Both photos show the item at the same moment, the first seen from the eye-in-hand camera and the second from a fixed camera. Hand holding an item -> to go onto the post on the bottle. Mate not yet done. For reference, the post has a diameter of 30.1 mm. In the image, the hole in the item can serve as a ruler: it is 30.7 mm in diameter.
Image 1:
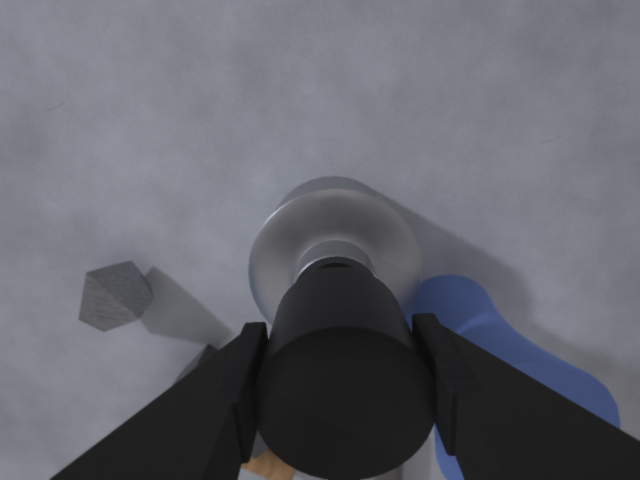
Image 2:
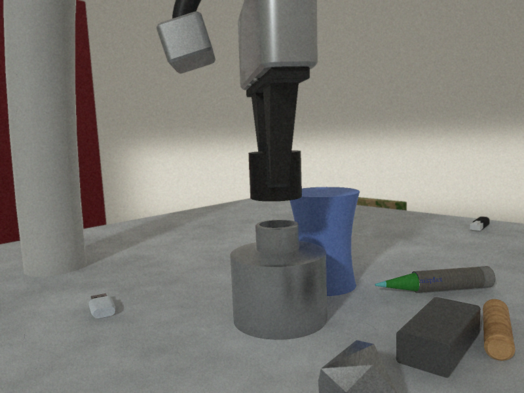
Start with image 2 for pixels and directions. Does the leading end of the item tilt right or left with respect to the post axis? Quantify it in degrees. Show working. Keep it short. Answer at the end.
Leading end at [276, 197]
10 mm back along its center line: [275, 182]
If it were straight, that would be at [275, 182]
The difference has a component of 0.0 px left
At about 1.47 px/mm, that's 0.0 / 1.47 = 0.0 mm
Its rear end leans asin(0.0 / 10) = 0° that way
Answer: 0°
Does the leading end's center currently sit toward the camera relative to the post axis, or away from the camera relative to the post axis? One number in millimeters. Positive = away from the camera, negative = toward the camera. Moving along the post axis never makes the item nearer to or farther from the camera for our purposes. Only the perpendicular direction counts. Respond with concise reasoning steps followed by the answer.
Image 2: leading end at [276, 197], post at [277, 223]
Image 1: leading end at [338, 326], post at [336, 298]
Let g be the gap along the axis, d the offset away from image 2's camera, and s the offset to the right in image 2
s ≈ 0.0 mm
In image 2 it looks 18.2 mm out along the axis: 0.98 g + 0.21 d = 18.2
In image 1 it looks 0.0 mm across the axis (right is positive): 0.99 d - 0.16 s = 0.0
Solving: g = 18.6 mm, d = 0.0 mm
Answer: 0.0
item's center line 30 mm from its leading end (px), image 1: [344, 405]
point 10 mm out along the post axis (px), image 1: [337, 312]
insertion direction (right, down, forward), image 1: [0.02, -0.27, 0.96]
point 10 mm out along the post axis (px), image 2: [276, 209]
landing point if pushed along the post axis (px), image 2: [276, 223]
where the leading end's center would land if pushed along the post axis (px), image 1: [336, 298]
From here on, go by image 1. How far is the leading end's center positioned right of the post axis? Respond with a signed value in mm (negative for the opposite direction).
0.0
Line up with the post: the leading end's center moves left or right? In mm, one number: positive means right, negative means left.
0.0
